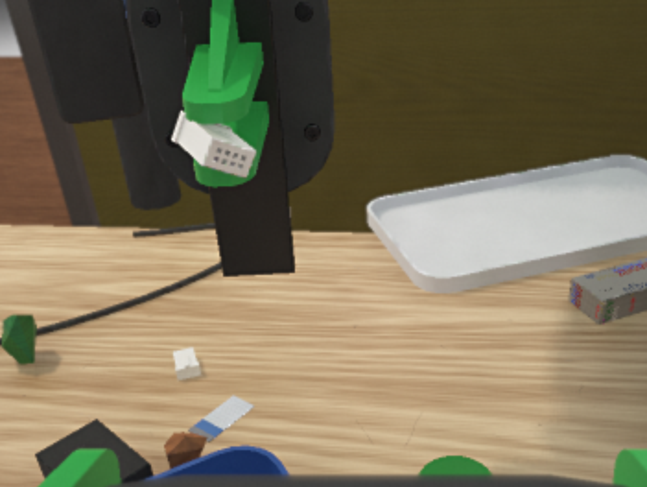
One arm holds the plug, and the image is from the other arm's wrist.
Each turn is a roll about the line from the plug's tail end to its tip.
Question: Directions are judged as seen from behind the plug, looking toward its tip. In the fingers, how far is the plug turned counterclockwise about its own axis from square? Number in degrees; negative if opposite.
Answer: 30
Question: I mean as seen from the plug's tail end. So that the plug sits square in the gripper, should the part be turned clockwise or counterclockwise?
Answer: Clockwise
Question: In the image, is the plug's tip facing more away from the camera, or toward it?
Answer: Toward
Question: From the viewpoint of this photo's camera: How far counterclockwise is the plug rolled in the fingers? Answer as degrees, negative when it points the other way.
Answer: -30
